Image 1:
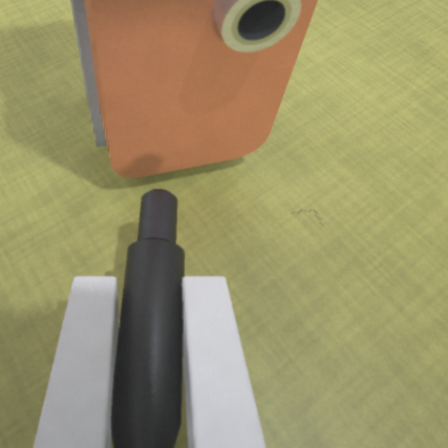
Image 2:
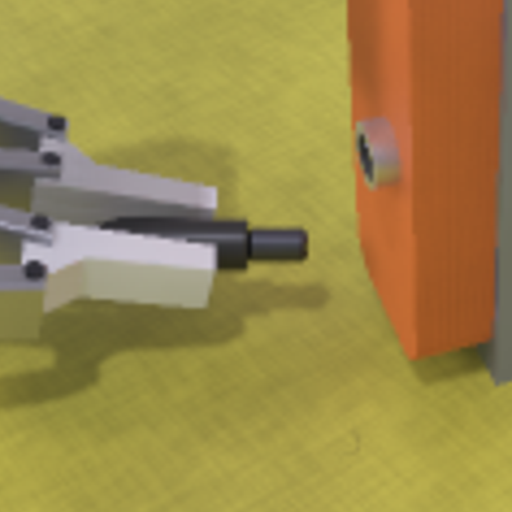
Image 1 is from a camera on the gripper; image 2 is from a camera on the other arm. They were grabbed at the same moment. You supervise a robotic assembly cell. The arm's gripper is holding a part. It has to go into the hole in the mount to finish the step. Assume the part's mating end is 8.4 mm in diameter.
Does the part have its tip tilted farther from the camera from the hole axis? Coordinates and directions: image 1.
yes

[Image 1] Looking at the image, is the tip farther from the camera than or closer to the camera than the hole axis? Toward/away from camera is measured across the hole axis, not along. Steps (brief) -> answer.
Image 1: tip at (159, 195), hole at (261, 20)
Image 2: tip at (307, 245), hole at (365, 156)
Let g be the gap along the axis, d the offset away from image 1's camera, and s the offset to the right in image 1
s ≈ -31.5 mm
In image 1 it looks 21.5 mm out along the axis: 0.73 g + 0.66 d + 0.18 s = 21.5
In image 2 it looks 17.4 mm across the axis (down is positive): 0.94 d + 0.35 s = 17.4
Solving: g = 9.9 mm, d = 30.2 mm
=> farther

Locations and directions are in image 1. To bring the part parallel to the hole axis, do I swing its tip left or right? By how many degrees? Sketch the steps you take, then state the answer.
Tip at (159, 195)
30 mm back along its center line: (150, 331)
If it were straight, that would be at (197, 330)
The difference has a component of 40.7 px left
At about 5.17 px/mm, that's 40.7 / 5.17 = 7.9 mm
Its rear end leans asin(7.9 / 30) = 15° that way, so its tip points right
=> 15° left
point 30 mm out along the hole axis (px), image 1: (341, 156)
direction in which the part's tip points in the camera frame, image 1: [0.07, -0.77, 0.63]
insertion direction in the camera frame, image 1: [-0.23, -0.78, 0.58]
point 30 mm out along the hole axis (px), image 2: (224, 187)
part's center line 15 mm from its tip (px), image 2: (243, 244)
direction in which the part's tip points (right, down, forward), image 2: [1.00, 0.01, 0.08]
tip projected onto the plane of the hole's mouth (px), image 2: (345, 236)
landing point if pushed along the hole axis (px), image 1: (150, 162)

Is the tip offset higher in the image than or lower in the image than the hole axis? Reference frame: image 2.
lower

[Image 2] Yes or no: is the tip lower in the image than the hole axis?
yes

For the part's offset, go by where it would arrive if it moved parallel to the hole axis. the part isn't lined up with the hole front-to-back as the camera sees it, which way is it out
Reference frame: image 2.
back, away from the camera

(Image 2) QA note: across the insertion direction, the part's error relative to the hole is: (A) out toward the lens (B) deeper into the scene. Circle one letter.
B
